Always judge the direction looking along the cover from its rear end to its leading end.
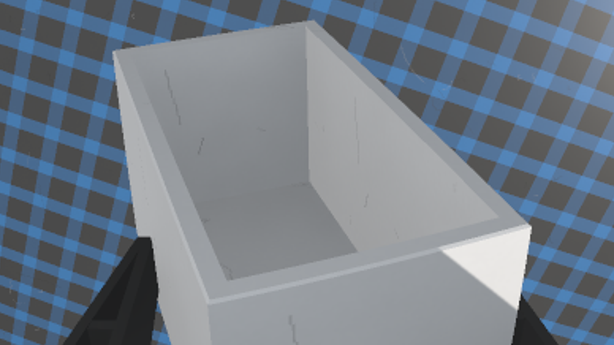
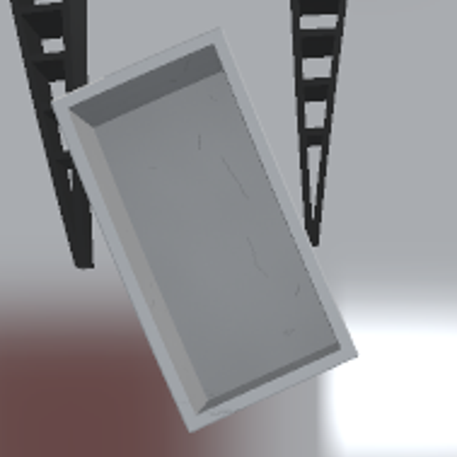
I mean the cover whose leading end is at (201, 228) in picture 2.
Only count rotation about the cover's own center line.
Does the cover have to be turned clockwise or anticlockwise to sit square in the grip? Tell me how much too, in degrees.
anticlockwise, 18.5°
